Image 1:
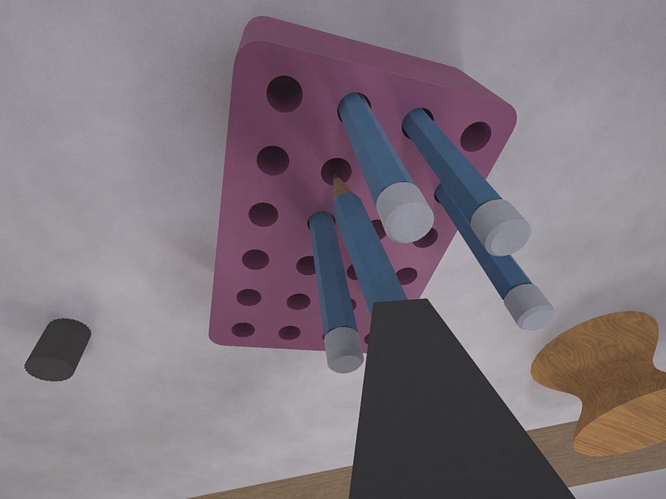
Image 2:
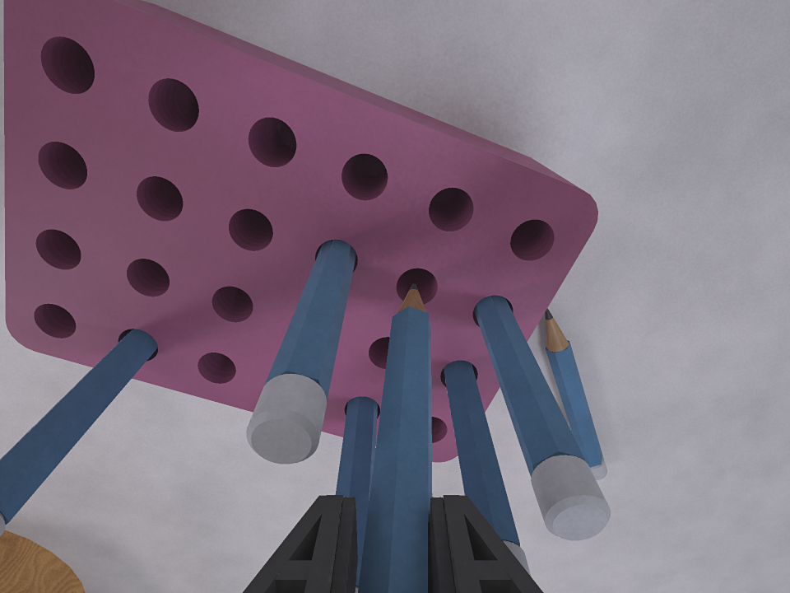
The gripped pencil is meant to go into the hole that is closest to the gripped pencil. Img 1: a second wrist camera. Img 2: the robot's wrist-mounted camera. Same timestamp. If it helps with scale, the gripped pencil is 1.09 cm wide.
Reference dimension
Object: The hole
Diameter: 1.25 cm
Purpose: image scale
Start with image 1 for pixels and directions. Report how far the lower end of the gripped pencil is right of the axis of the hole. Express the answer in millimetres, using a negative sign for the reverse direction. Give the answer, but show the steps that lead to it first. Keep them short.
Leading end at (334, 174), hole at (336, 172)
Gap along the axis ≈ 0.2 mm
Pushed straight in, it lands at (334, 174)
Its miss has a component of 2.3 px left
Scale that way ≈ 2.49 px/mm
Offset = 2.3 / 2.49 = 0.9 mm
Answer: -0.9
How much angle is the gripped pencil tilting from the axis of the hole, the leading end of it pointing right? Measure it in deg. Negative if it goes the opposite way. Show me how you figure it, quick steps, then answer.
Leading end at (334, 174)
50 mm back along its center line: (369, 260)
If it were straight, that would be at (355, 254)
The difference has a component of 12.2 px right
At about 3.31 px/mm, that's 12.2 / 3.31 = 3.7 mm
Its rear end leans asin(3.7 / 50) = 4° that way, so its leading end points left
Answer: -4
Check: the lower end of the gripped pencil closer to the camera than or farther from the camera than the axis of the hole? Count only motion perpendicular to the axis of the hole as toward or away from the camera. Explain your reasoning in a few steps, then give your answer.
Image 1: leading end at (334, 174), hole at (336, 172)
Image 2: leading end at (414, 285), hole at (416, 287)
Let g be the gap along the axis, d the offset away from image 1's camera, and s the offset to the right in image 1
s ≈ -0.9 mm
In image 1 it looks 0.8 mm out along the axis: 0.48 g + 0.88 d + 0.01 s = 0.8
In image 2 it looks -0.8 mm across the axis (right is positive): -1.0 d + 0.02 s = -0.8
Solving: g = 0.3 mm, d = 0.8 mm
Answer: Farther
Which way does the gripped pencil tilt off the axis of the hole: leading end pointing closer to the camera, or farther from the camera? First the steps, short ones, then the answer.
If it were straight, the gripped pencil would be seen about 29° from end-on
It's seen about 34° from end-on
Its rear end leans 34 - 29 = 5° farther from the camera, so its leading end points closer to the camera
Answer: Closer
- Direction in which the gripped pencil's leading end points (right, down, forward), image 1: [-0.21, -0.66, 0.72]
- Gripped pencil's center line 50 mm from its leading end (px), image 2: (407, 407)
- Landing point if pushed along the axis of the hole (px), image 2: (413, 284)
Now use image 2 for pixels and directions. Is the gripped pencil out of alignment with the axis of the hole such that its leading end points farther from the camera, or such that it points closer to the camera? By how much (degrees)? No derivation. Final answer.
Closer, 4 degrees
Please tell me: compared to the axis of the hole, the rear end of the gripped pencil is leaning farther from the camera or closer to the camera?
Farther
